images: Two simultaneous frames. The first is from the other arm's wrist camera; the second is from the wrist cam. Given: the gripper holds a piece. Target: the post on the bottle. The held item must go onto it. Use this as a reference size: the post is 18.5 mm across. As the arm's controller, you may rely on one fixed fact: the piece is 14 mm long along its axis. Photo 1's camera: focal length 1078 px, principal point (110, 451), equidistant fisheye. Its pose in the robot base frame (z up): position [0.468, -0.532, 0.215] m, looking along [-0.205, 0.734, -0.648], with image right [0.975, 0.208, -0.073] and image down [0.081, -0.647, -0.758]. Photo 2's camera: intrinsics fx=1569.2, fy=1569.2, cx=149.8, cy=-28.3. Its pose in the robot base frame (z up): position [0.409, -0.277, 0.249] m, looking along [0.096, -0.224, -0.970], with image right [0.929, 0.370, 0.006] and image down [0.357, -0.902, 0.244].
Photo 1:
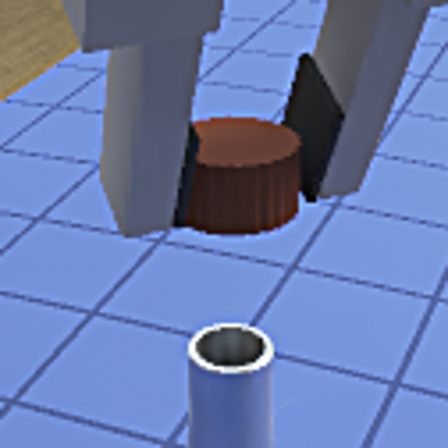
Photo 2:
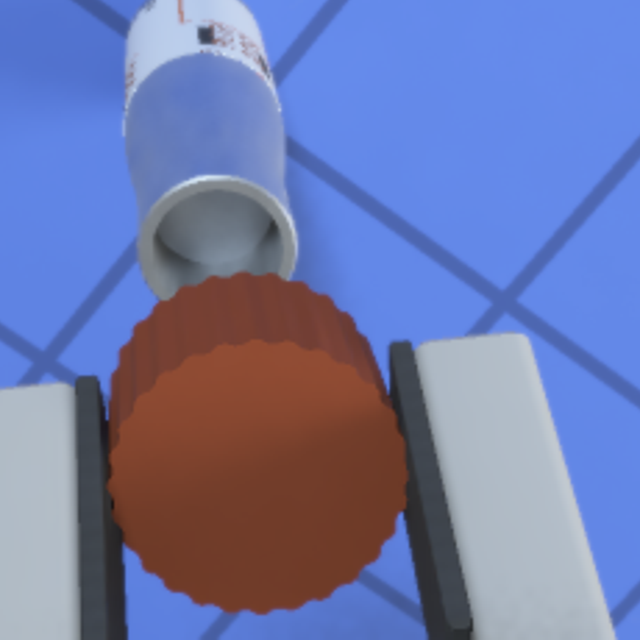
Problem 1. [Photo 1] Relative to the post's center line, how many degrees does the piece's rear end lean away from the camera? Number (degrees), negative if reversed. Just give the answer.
2
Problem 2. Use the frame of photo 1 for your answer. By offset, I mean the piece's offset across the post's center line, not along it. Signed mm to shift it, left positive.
1 mm
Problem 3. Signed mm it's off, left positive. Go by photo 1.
-1 mm
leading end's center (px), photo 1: (233, 207)
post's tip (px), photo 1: (230, 346)
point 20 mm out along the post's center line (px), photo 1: (229, 266)
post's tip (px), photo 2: (217, 251)
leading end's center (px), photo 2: (245, 399)
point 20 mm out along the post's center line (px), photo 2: (226, 332)
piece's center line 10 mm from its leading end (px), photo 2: (254, 453)
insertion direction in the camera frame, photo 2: [-0.01, -0.24, 0.97]
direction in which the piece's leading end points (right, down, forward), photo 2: [-0.02, -0.21, 0.98]
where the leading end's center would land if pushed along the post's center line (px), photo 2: (226, 251)
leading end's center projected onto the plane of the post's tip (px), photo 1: (235, 346)
